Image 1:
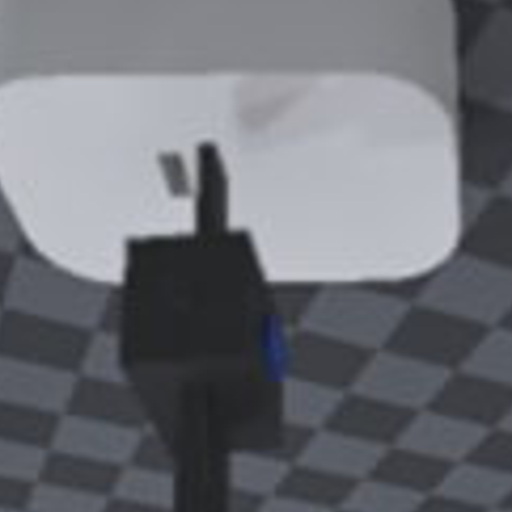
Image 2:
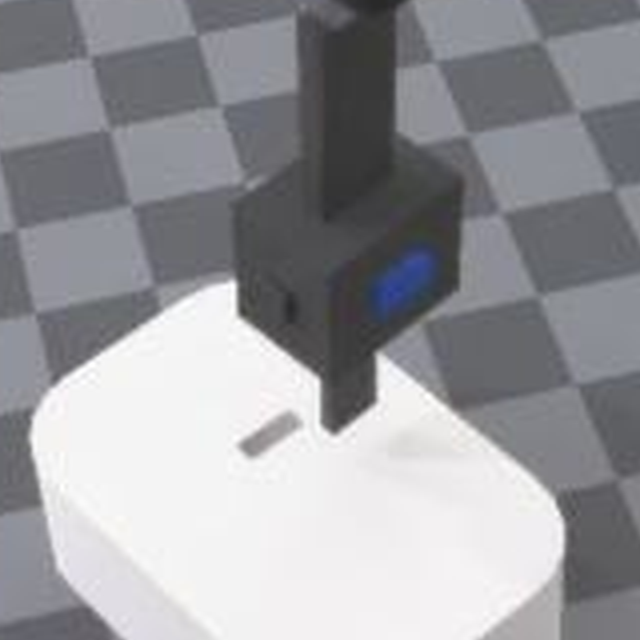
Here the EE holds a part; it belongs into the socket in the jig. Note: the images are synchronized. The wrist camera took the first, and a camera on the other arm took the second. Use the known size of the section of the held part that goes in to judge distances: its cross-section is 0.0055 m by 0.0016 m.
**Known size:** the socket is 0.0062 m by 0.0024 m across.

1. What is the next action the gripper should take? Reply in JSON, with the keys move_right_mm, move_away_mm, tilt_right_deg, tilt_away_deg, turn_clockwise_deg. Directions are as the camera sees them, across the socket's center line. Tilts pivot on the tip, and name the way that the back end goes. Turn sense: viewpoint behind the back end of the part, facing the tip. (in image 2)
{"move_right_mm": -6.8, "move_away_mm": 0.9, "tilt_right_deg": -2, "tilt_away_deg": 1, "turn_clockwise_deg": 3}

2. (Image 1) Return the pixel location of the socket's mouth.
(176, 176)

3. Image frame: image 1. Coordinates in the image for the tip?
(214, 162)

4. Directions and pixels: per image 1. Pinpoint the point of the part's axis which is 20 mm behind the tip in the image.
(207, 341)

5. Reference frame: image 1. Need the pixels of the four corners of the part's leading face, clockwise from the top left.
(197, 141), (215, 140), (229, 181), (212, 183)

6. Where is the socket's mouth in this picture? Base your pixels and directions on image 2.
(270, 434)

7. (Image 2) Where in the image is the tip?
(349, 415)

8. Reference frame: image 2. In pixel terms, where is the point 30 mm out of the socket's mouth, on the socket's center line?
(246, 185)

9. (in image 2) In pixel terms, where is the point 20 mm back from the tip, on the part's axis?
(348, 253)

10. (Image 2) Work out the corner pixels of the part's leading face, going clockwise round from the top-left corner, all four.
(319, 427), (365, 392), (378, 403), (333, 438)

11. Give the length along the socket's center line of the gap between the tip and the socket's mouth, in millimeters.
2.6

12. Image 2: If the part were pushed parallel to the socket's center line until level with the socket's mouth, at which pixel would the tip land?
(350, 435)

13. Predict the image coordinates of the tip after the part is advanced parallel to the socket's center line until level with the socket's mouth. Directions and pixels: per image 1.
(215, 139)
